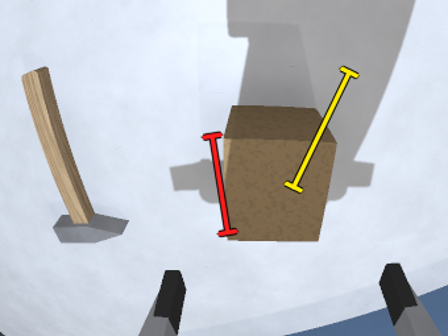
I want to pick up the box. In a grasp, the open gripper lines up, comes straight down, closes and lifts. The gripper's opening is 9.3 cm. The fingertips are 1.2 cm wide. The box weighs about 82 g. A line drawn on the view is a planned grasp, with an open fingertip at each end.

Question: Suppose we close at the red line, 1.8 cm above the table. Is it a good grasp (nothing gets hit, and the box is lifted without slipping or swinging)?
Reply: No.
